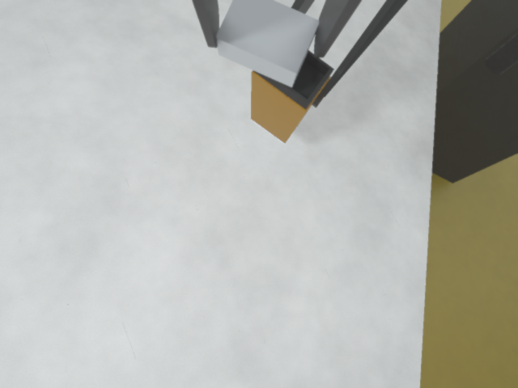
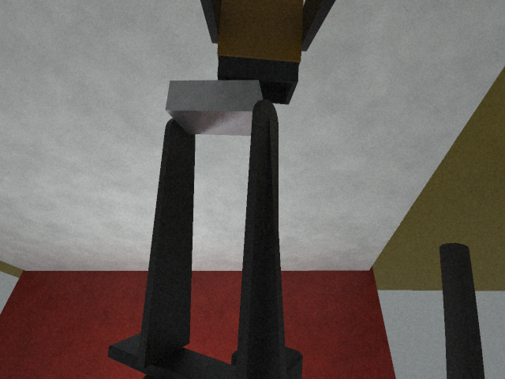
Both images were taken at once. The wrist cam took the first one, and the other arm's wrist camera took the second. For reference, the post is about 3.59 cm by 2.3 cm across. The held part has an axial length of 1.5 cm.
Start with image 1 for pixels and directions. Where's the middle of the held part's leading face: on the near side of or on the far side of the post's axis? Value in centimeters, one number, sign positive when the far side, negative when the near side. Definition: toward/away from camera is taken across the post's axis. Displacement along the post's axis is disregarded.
0.5
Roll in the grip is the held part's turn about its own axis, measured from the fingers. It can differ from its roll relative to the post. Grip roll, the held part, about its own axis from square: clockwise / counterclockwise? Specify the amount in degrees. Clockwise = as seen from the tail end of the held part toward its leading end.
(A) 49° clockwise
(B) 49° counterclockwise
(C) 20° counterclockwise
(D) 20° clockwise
D
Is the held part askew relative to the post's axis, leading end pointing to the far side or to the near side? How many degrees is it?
2° to the near side
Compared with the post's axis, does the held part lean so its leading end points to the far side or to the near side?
Near side
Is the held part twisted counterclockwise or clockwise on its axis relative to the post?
Counterclockwise
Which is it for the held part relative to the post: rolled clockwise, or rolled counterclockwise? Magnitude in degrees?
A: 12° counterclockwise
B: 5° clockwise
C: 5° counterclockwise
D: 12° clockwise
A
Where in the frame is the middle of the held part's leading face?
(266, 47)
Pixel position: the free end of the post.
(294, 66)
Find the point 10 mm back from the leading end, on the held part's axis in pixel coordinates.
(267, 35)
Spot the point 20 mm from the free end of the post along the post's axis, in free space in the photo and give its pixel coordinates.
(301, 45)
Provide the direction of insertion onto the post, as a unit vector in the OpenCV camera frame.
[-0.03, 0.01, 1.00]
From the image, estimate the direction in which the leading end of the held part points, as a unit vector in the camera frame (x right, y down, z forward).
[-0.03, 0.06, 1.00]
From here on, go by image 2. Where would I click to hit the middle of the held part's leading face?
(221, 96)
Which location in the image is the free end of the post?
(256, 91)
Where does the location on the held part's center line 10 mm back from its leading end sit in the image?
(219, 115)
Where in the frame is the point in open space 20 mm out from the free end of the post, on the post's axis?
(253, 130)
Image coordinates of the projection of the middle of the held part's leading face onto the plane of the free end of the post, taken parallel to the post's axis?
(222, 90)
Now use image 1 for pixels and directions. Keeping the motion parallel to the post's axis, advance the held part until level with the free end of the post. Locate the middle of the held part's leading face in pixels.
(265, 50)
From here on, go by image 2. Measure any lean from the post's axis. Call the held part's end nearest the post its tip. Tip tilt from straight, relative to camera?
2° away from the camera.
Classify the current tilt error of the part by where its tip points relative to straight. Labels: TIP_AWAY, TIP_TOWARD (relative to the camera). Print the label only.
TIP_AWAY
